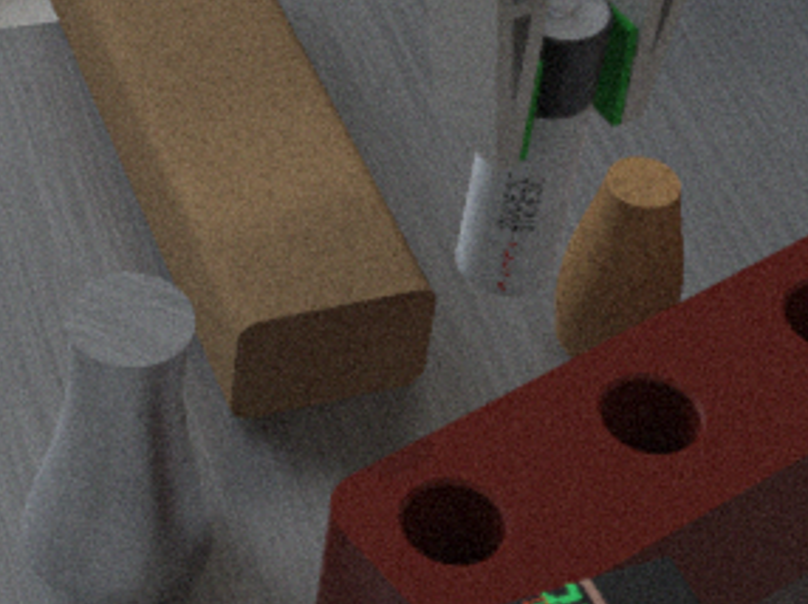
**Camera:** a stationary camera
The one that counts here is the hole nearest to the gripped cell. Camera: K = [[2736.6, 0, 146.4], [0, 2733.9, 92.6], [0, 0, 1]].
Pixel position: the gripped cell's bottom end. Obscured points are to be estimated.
(504, 262)

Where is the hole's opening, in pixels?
(454, 521)

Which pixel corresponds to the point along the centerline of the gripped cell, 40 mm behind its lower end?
(548, 61)

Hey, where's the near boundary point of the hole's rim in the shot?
(446, 561)

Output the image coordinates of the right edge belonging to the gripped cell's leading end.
(552, 272)

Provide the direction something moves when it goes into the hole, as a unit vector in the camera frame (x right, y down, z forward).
[-0.05, 0.74, 0.67]

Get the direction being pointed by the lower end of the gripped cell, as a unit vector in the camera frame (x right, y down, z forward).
[-0.06, 0.72, 0.69]

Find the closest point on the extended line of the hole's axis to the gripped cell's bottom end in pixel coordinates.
(493, 313)

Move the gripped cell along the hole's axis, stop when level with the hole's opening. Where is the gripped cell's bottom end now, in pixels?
(464, 470)

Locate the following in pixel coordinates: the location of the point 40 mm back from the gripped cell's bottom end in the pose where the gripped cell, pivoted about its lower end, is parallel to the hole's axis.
(543, 56)

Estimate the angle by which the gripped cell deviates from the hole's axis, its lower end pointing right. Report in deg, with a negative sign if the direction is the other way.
-1

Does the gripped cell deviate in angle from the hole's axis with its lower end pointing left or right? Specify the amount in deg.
Left, 1°

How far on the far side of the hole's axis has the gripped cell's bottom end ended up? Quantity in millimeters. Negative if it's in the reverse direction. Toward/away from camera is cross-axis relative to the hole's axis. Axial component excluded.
10.6

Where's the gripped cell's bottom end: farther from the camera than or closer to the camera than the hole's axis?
Farther
